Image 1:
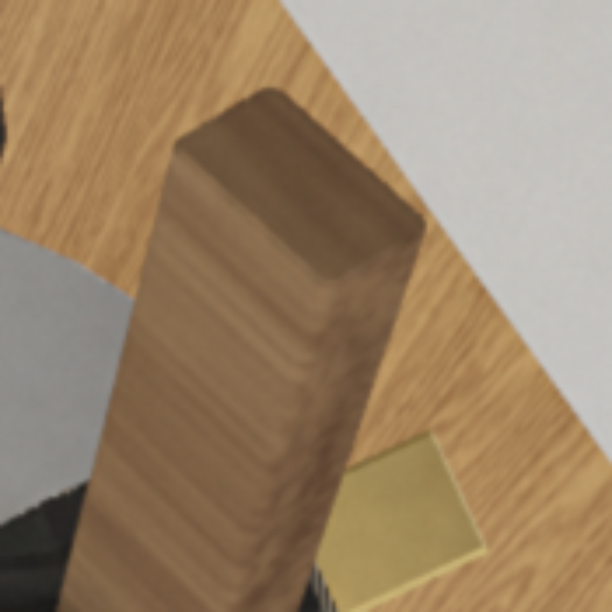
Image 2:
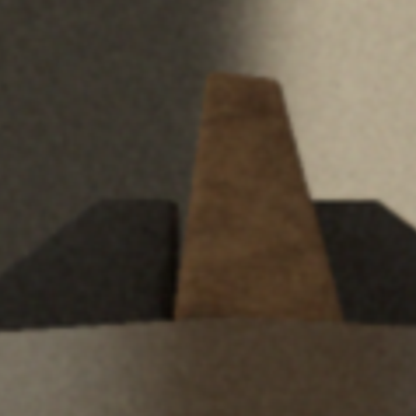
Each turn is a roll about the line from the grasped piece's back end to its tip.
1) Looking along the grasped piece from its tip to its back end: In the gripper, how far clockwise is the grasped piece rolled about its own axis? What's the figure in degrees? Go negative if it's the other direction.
-8

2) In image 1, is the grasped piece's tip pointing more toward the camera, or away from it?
toward

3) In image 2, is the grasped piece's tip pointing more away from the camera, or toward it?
away

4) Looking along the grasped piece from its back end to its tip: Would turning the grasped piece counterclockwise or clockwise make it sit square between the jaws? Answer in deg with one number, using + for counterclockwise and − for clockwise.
8

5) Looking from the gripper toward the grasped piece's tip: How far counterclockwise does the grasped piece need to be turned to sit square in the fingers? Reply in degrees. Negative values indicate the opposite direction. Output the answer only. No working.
8
